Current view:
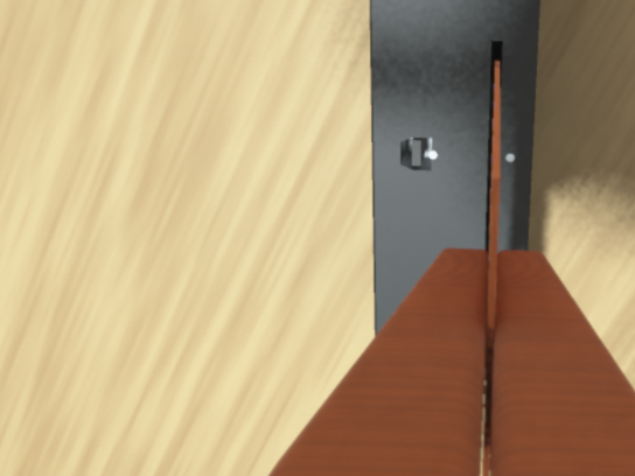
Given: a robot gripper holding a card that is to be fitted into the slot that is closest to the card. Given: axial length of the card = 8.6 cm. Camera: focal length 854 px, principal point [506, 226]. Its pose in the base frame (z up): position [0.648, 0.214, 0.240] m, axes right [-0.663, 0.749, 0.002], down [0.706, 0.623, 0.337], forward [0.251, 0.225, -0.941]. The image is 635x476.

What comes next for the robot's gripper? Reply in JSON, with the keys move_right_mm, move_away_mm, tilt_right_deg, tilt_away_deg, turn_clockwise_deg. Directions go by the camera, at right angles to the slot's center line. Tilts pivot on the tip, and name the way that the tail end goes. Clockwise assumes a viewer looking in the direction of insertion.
{"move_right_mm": -0.3, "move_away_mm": 0.1, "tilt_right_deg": 0, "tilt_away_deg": 0, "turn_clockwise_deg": 0}
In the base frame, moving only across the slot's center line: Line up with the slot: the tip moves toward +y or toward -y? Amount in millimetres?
-y, 0.2 mm
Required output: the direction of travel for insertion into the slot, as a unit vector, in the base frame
[0.00, 0.00, -1.00]
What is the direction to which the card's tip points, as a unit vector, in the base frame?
[0.01, 0.00, -1.00]
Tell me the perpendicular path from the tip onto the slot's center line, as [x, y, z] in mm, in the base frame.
[0.2, -0.2, 0.0]
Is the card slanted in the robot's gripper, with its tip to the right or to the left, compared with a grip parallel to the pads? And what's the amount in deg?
left, 0.3 degrees
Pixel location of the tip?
[493, 186]
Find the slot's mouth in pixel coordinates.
[493, 156]
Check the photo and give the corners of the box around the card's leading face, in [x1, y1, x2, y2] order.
[487, 67, 499, 294]
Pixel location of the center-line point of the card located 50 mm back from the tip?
[491, 276]
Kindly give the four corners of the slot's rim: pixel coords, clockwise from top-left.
[491, 40], [502, 40], [494, 262], [484, 262]
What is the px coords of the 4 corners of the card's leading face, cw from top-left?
[495, 67], [499, 67], [491, 294], [487, 294]
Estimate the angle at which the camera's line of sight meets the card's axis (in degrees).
16.8 degrees
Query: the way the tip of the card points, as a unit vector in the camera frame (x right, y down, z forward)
[-0.01, -0.33, 0.94]
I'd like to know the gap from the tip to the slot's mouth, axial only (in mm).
24.9 mm
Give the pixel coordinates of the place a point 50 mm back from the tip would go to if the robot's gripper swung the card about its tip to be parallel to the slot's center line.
[489, 277]
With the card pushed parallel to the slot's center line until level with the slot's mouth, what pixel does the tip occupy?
[494, 156]
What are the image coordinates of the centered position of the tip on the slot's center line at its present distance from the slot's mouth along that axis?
[491, 186]
